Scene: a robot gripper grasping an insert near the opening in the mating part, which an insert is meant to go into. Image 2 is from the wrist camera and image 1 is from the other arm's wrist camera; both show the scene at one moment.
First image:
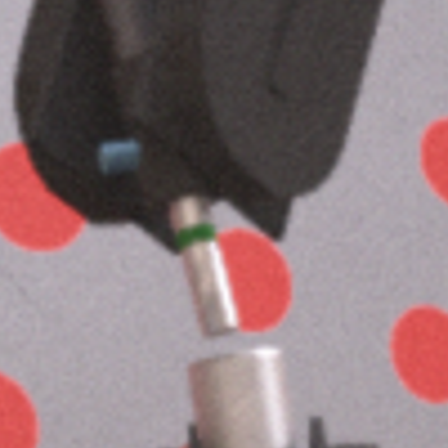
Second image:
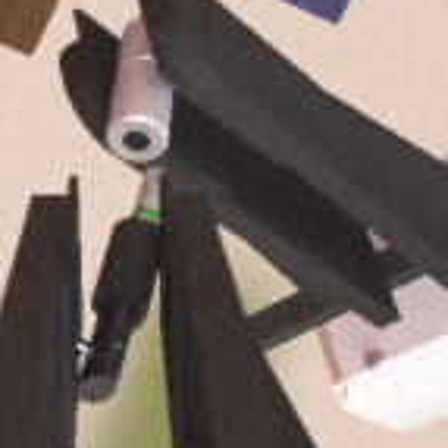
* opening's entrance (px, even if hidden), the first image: (233, 357)
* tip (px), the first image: (221, 332)
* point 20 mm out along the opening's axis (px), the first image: (198, 138)
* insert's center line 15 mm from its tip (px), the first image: (179, 168)
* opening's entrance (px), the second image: (136, 141)
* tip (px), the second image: (156, 176)
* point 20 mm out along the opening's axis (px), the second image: (122, 247)
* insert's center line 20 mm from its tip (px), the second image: (126, 281)
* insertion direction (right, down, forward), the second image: [0.10, -0.75, 0.65]
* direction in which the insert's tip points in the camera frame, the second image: [0.21, -0.74, 0.64]
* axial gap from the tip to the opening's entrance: 1.8 mm
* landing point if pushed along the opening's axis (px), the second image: (157, 167)
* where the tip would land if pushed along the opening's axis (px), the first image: (224, 353)
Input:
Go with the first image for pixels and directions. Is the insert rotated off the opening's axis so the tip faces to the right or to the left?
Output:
right
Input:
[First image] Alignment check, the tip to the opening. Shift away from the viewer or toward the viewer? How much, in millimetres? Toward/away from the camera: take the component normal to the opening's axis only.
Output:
5.6 mm away
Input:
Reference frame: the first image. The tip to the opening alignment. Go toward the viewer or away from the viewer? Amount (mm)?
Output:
5.6 mm away
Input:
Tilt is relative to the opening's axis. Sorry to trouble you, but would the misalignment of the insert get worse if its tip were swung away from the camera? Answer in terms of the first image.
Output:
No
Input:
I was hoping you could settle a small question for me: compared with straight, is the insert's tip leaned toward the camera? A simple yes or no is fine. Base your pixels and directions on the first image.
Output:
Yes
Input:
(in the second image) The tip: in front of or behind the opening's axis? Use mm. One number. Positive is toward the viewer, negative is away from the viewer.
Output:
-4.6
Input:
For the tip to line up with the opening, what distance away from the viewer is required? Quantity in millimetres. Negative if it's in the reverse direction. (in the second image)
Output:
-4.6
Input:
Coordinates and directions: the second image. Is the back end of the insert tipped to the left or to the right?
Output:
left
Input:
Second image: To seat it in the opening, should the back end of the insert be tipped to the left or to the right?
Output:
right
